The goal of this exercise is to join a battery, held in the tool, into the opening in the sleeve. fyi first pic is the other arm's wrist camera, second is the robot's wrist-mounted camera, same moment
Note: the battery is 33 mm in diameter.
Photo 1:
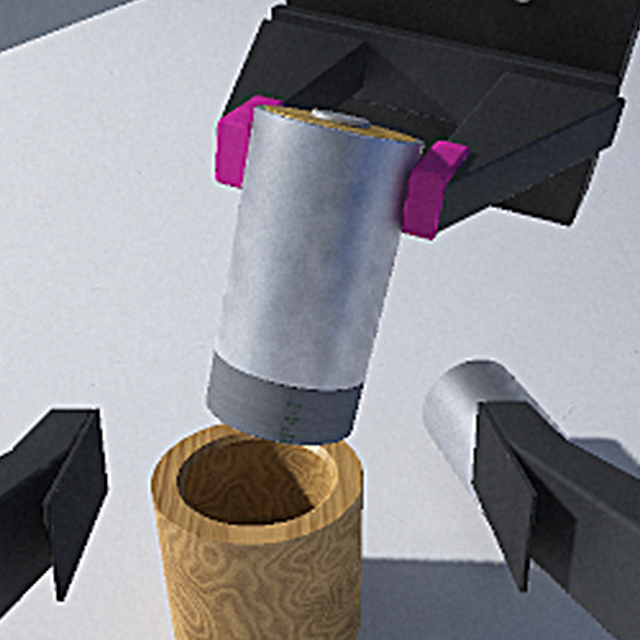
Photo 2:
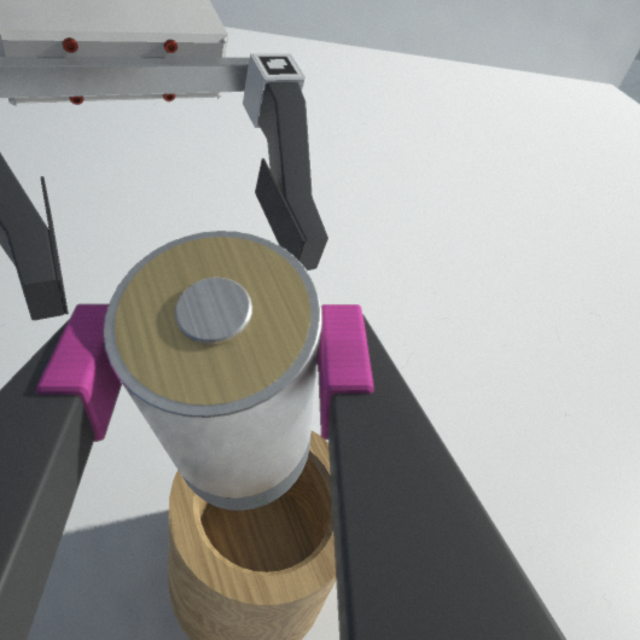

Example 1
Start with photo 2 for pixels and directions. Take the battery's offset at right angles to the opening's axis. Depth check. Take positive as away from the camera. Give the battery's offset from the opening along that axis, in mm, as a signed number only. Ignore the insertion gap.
+2.7
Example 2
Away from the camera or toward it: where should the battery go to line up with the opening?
Toward it
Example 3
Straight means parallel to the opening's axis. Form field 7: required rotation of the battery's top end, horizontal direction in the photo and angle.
Right, 6°
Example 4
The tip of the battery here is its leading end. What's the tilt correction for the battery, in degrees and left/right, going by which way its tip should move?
6° left
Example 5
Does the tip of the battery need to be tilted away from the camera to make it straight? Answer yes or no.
no
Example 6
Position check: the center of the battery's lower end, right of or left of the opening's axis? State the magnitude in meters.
0.0089 m left
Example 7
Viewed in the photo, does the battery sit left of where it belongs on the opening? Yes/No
Yes
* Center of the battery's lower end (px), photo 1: [279, 414]
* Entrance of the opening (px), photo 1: [257, 475]
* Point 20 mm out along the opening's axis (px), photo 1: [252, 404]
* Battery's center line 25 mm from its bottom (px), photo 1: [302, 304]
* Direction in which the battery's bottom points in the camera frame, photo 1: [-0.20, 0.88, 0.44]
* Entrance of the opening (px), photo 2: [266, 498]
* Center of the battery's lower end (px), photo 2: [243, 438]
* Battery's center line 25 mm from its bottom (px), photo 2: [234, 400]
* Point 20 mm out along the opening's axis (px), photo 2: [276, 458]
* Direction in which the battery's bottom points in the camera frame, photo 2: [-0.03, 0.58, 0.81]
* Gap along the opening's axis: 0.0214 m
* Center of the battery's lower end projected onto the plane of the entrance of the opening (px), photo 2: [236, 482]
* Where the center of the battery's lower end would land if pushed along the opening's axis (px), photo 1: [283, 491]
